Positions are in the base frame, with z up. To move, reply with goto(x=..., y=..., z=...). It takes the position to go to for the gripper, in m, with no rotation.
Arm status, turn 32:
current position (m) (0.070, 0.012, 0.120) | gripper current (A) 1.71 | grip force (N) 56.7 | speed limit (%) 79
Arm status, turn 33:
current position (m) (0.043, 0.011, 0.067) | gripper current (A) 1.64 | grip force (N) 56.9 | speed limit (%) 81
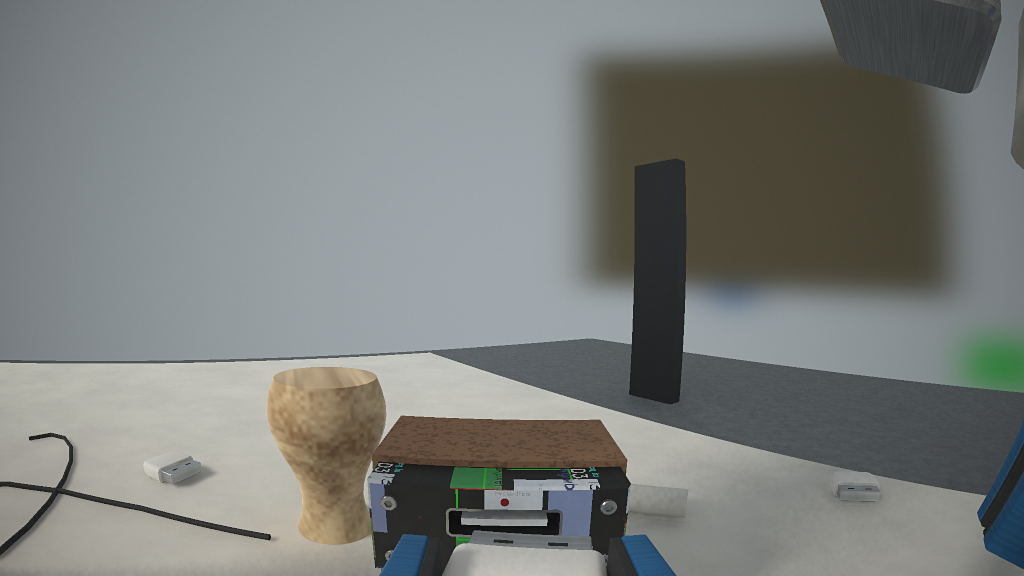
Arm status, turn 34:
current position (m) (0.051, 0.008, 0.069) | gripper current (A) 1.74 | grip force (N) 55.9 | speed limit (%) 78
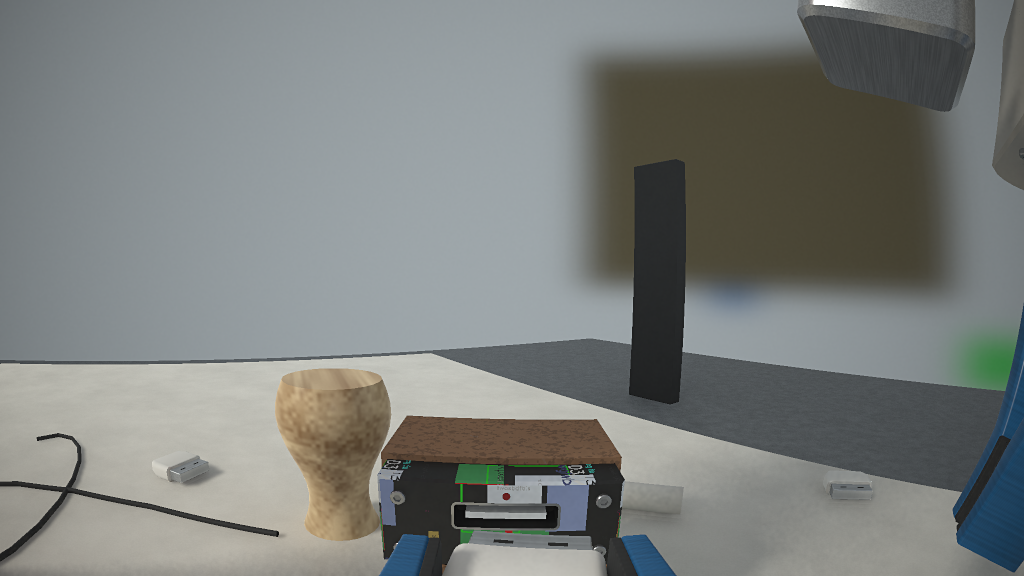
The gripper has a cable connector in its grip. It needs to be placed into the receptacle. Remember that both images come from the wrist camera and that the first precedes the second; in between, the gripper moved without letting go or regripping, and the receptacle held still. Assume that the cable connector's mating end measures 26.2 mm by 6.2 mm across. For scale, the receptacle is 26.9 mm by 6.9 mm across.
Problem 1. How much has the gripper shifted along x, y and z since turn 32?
(-0.019, -0.004, -0.051)
